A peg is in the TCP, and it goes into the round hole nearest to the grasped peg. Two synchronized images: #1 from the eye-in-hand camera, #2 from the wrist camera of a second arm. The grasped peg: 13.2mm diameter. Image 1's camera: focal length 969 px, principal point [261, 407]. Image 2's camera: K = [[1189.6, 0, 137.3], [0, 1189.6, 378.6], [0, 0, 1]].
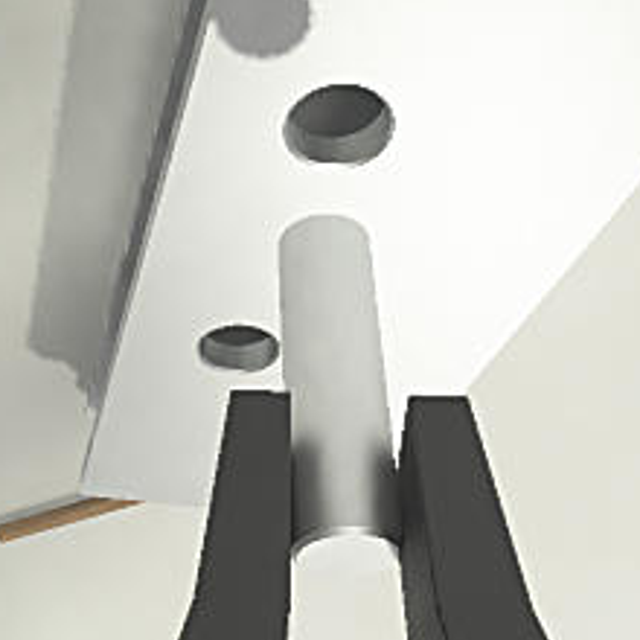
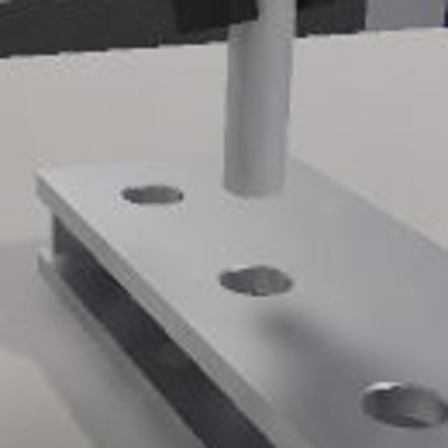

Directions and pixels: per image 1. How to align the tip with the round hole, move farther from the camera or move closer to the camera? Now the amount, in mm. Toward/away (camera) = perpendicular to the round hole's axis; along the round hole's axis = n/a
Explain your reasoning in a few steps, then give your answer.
Image 1: tip at [323, 242], round hole at [338, 129]
Image 2: tip at [253, 189], round hole at [255, 279]
Let g be the gap along the axis, d the offset away from image 1's camera, and s the offset to the right in image 1
s ≈ -3.6 mm
In image 1 it looks 15.1 mm out along the axis: 0.67 g + 0.74 d + 0.01 s = 15.1
In image 2 it looks 19.0 mm out along the axis: 0.92 g - 0.25 d + 0.31 s = 19.0
Solving: g = 22.0 mm, d = 0.5 mm
Answer: 0.5 mm closer
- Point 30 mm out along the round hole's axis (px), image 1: [353, 282]
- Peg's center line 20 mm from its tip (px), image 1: [332, 356]
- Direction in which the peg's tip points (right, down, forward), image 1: [-0.02, -0.84, 0.55]
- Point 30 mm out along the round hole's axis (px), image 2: [265, 149]
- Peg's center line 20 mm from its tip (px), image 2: [258, 95]
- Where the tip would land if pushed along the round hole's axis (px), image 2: [246, 284]
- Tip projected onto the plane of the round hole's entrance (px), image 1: [315, 134]
